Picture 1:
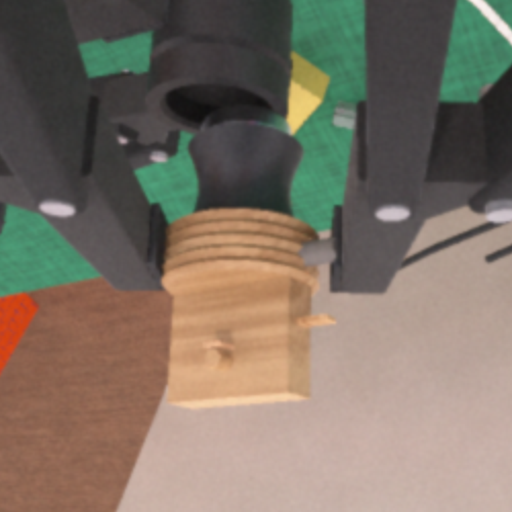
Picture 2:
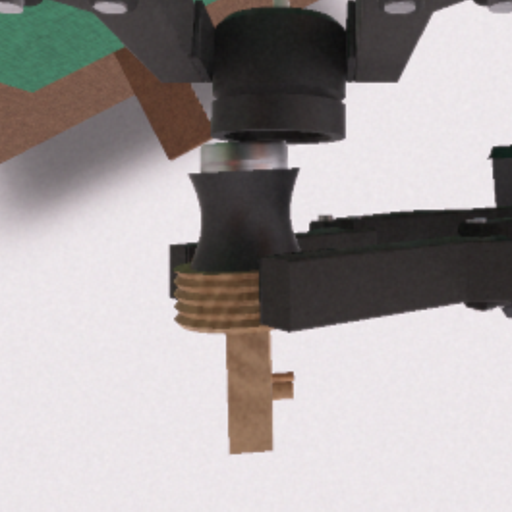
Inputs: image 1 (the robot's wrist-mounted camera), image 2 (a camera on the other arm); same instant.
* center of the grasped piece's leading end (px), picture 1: (247, 126)
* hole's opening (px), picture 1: (217, 110)
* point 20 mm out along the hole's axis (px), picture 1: (211, 204)
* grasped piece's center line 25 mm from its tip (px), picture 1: (242, 238)
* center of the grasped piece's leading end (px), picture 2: (243, 142)
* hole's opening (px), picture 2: (278, 137)
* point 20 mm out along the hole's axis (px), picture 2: (276, 234)
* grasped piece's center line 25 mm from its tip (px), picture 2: (247, 263)
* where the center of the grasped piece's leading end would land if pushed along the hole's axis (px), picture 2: (243, 138)
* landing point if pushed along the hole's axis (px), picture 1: (247, 122)
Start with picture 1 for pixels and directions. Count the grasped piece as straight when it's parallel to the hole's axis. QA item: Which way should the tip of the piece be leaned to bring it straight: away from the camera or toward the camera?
The tip should be leaned 5° toward the camera.
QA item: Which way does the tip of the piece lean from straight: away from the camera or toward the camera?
The tip leans 5° away from the camera.
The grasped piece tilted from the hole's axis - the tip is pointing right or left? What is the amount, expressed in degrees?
1 degree left
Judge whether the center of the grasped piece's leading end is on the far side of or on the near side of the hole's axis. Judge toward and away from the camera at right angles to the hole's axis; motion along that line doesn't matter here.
far side
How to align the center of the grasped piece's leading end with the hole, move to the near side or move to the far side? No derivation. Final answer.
near side
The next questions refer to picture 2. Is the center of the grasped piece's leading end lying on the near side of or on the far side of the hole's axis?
far side
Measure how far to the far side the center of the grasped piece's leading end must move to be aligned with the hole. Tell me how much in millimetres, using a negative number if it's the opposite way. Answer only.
-2.4
